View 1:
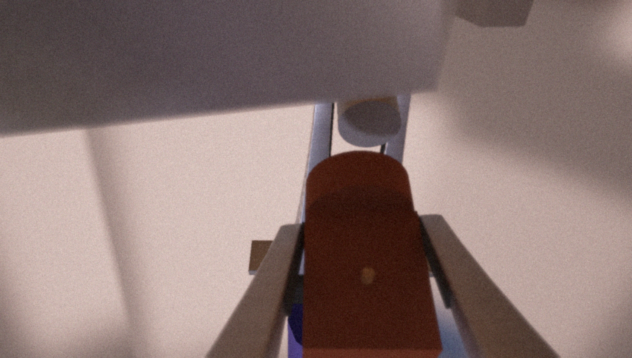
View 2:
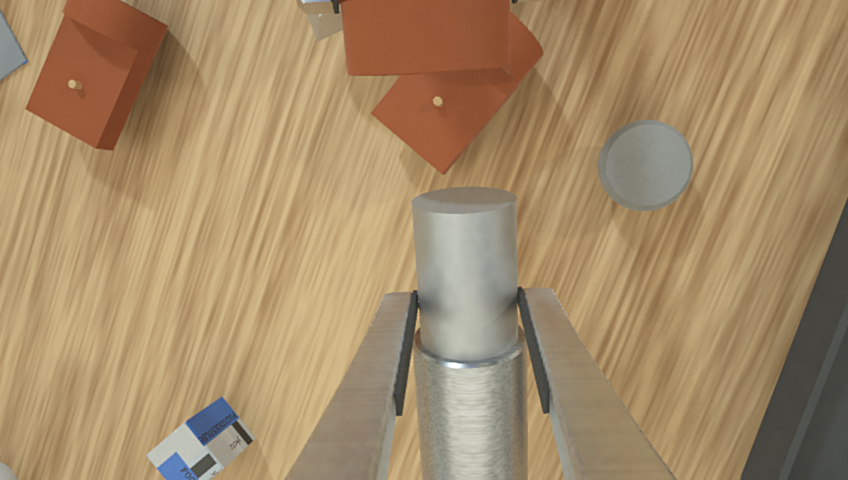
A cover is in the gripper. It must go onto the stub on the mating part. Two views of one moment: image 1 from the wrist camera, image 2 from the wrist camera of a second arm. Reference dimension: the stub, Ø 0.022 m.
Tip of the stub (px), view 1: [369, 125]
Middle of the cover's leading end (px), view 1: [356, 185]
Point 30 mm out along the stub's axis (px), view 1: [377, 193]
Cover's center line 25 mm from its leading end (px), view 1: [362, 256]
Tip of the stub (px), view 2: [463, 199]
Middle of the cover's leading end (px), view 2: [428, 69]
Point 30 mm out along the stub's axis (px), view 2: [458, 48]
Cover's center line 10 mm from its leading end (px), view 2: [425, 14]
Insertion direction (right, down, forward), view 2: [0.06, 0.95, 0.32]
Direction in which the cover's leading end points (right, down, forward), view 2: [0.06, 0.95, 0.32]
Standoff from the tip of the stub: 26.4 mm
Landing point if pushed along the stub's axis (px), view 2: [435, 200]
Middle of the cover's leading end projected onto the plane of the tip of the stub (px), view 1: [352, 126]
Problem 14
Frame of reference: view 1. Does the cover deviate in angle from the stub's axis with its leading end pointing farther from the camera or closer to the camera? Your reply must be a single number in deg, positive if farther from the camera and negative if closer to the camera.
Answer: 0
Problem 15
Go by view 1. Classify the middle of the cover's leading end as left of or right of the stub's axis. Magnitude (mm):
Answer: 5.8 mm left
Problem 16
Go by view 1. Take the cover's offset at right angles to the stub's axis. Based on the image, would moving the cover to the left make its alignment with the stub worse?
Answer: Yes
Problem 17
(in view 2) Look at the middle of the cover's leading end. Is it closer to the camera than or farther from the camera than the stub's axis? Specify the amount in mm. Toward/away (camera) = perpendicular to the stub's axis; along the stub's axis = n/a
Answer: 0.3 mm closer
